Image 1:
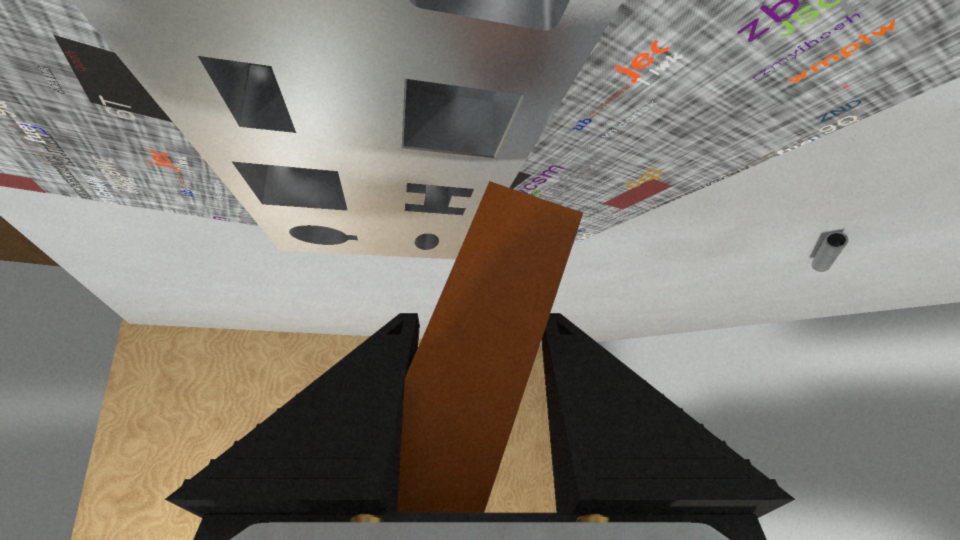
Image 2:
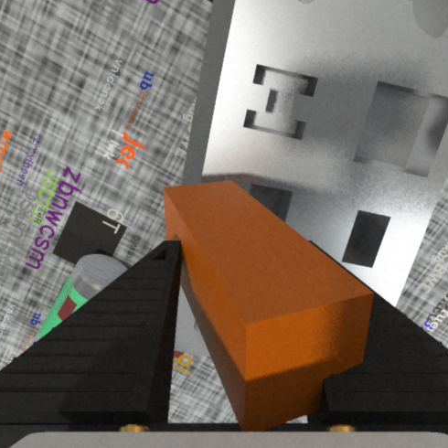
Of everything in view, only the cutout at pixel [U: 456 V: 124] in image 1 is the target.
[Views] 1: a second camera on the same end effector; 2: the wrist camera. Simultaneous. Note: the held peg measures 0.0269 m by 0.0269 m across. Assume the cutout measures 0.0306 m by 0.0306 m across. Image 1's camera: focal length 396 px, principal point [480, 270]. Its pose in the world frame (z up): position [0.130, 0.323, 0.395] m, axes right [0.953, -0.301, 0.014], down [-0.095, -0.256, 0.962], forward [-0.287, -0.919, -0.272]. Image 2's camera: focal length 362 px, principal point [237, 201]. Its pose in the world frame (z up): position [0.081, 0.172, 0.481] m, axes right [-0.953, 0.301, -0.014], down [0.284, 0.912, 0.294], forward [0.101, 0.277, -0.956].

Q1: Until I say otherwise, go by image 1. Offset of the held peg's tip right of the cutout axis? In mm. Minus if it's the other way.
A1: 21.1
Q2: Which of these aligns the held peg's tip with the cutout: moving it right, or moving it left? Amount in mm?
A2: 21.1 mm left
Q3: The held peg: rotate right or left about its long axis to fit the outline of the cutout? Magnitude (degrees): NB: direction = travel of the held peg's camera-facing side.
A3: 12 degrees right
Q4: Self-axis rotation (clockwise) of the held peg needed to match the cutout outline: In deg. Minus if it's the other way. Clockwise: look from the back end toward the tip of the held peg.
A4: 12
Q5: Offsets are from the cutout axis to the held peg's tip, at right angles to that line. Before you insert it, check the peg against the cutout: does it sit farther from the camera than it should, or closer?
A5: Farther
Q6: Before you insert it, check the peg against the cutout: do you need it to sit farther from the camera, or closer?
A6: Closer
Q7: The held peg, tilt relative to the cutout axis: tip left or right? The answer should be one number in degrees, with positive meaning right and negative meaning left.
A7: 22
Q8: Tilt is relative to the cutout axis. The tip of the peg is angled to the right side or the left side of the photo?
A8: It is angled to the right side.
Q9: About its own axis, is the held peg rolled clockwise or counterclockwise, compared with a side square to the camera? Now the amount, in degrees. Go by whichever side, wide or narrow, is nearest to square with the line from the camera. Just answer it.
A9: 2 degrees counterclockwise
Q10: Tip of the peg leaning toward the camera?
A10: No
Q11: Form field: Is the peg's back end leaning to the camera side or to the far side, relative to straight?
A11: The back end leans 4° to the camera side.
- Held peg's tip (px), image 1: [529, 218]
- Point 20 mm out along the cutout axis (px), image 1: [456, 185]
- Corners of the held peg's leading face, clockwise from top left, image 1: [489, 181], [583, 212], [562, 249], [486, 223]
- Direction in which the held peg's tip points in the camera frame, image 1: [0.36, -0.88, 0.30]
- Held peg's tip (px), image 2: [199, 216]
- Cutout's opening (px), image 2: [252, 216]
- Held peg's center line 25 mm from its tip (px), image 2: [219, 243]
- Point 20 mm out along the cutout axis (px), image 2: [253, 232]
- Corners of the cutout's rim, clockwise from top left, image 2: [227, 178], [292, 192], [276, 251], [214, 238]
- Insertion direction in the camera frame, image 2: [0.01, -0.29, 0.96]
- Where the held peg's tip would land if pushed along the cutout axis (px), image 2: [206, 197]
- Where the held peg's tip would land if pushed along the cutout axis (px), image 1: [525, 141]
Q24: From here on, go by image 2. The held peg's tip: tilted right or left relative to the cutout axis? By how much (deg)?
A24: 22 degrees left
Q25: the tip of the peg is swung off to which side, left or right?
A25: left
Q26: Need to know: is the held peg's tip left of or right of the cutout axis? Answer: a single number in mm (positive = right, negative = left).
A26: -22.4
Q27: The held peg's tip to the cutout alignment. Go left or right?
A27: Right
